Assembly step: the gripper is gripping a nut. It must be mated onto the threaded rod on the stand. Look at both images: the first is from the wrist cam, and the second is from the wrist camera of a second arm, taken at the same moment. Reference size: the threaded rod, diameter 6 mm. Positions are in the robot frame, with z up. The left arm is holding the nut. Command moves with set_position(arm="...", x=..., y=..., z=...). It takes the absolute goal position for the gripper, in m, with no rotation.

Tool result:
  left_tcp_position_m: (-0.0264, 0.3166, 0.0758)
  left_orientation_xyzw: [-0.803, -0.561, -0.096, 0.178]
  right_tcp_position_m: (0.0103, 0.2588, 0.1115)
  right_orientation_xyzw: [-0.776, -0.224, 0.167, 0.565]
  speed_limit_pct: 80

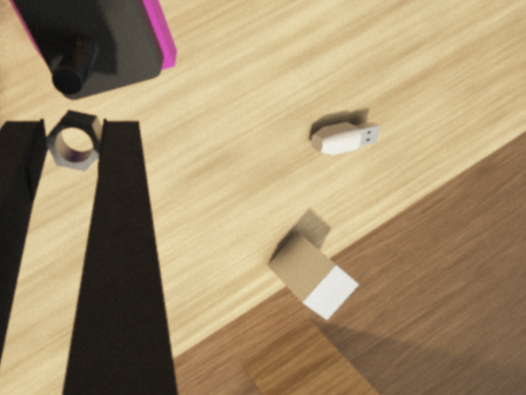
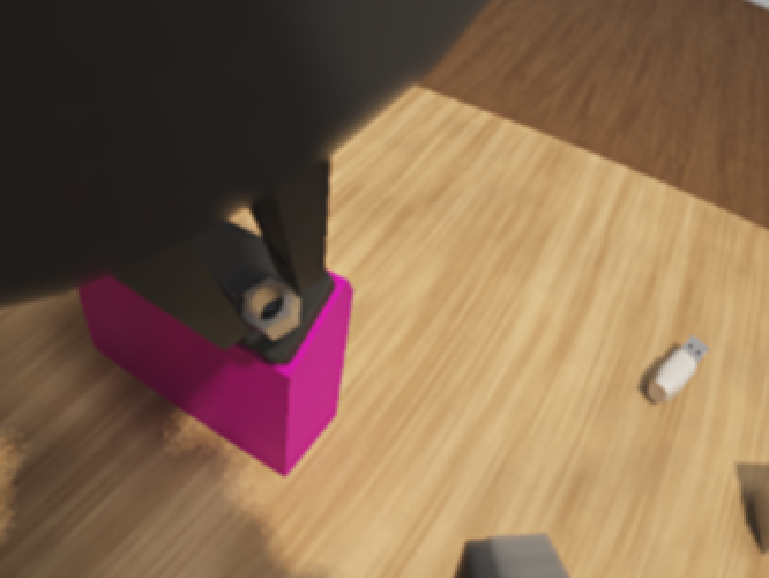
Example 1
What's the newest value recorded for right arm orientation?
[-0.776, -0.224, 0.167, 0.565]
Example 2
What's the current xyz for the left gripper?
(-0.0264, 0.3166, 0.0758)
